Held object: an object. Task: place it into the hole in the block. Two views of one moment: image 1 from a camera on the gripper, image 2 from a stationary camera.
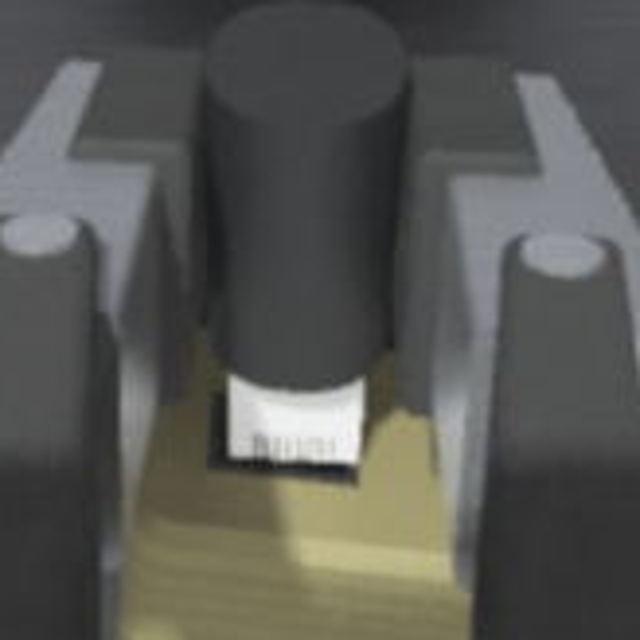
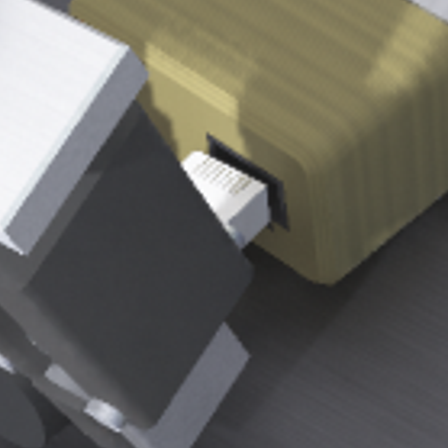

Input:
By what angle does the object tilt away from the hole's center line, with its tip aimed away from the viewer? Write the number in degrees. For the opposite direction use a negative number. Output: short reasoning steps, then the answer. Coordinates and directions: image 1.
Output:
Tip at (294, 430)
30 mm back along its center line: (301, 213)
If it were straight, that would be at (347, 207)
The difference has a component of 14.1 px toward the viewer
At about 8.71 px/mm, that's 14.1 / 8.71 = 1.6 mm
Its back end leans asin(1.6 / 30) = 3° that way, so its tip points away from the viewer
Final answer: 3
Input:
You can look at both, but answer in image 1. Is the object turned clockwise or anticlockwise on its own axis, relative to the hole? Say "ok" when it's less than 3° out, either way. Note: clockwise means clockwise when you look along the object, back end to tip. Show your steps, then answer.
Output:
Across its tip, its midline runs from (232, 427) to (356, 433)
Matched to the hole, that would run from (232, 427) to (356, 433)
So it's rolled about 0°
Final answer: ok
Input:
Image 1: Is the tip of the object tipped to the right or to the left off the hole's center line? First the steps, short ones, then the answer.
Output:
Tip at (294, 430)
30 mm back along its center line: (301, 213)
If it were straight, that would be at (347, 207)
The difference has a component of 42.9 px to the left
At about 12.47 px/mm, that's 42.9 / 12.47 = 3.4 mm
Its back end leans asin(3.4 / 30) = 7° that way, so its tip points to the right
Final answer: Right
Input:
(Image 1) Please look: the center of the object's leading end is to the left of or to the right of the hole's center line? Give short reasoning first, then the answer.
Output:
Tip at (294, 430), hole at (284, 437)
Gap along the axis ≈ 1.8 mm
Pushed straight in, it lands at (291, 442)
Its miss has a component of 8.1 px to the right
Scale that way ≈ 10.63 px/mm
Offset = 8.1 / 10.63 = 0.8 mm
Final answer: Right
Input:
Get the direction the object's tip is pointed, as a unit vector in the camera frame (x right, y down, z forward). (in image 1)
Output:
[0.03, 0.69, 0.72]
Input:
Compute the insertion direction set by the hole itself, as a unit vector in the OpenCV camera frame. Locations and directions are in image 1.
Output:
[-0.09, 0.71, 0.70]
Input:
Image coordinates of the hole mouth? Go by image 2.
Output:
(248, 181)
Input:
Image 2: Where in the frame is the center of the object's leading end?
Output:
(234, 184)
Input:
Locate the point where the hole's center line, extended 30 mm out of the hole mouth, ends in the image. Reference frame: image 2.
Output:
(81, 311)
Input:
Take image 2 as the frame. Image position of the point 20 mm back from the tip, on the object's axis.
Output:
(137, 275)
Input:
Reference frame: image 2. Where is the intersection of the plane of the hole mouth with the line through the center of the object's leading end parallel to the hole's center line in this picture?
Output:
(244, 177)
